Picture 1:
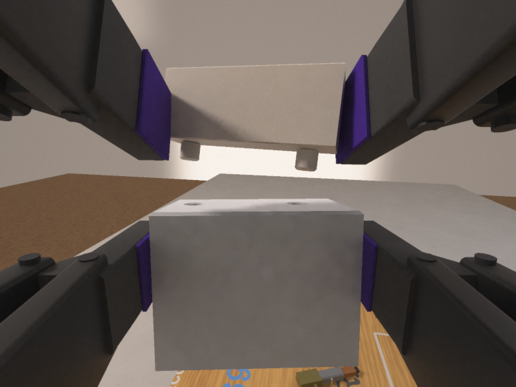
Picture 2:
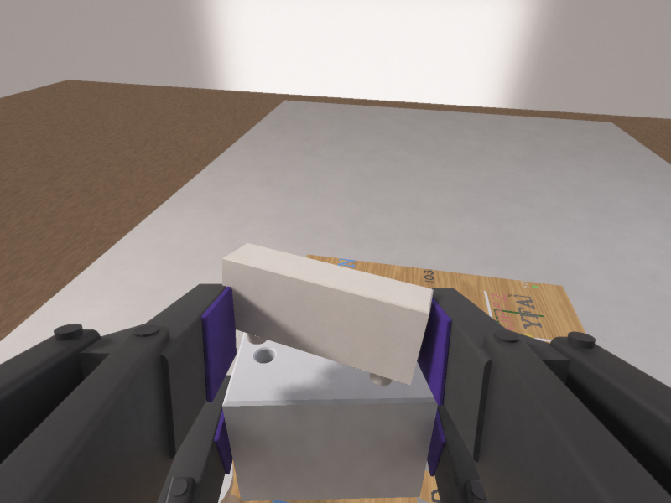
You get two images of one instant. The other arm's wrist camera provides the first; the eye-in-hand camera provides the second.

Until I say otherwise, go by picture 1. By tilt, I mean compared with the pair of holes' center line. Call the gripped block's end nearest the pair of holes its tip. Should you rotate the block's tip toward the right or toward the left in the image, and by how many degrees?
Toward the right, 7°
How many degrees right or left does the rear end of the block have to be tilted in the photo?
7° left.
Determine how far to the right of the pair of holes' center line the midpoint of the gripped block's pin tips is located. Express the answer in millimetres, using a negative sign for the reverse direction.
-1.0
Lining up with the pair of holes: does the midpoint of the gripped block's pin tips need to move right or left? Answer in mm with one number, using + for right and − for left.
1.0
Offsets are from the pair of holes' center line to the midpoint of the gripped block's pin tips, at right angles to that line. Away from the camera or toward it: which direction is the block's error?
Toward the camera.
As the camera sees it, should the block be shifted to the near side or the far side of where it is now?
the far side
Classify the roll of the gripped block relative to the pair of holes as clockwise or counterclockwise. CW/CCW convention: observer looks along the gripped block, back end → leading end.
Clockwise
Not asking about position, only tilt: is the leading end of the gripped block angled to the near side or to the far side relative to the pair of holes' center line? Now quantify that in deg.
4° to the near side
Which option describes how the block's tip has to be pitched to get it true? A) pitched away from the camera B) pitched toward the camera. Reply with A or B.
A
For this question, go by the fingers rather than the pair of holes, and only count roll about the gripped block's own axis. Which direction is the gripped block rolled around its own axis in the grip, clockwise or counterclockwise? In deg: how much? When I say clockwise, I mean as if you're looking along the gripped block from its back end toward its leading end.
19° clockwise
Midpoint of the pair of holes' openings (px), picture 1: (246, 203)
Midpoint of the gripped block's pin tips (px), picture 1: (243, 164)
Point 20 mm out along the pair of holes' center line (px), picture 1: (246, 154)
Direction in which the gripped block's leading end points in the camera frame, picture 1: [-0.11, 0.99, 0.03]
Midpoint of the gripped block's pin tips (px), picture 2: (316, 358)
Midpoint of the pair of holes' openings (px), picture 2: (320, 354)
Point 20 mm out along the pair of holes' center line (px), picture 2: (319, 312)
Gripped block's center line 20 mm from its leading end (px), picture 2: (322, 304)
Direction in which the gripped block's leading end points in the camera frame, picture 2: [-0.12, 0.91, 0.40]
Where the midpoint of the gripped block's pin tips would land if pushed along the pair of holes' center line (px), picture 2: (316, 392)
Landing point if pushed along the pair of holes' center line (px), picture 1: (243, 210)
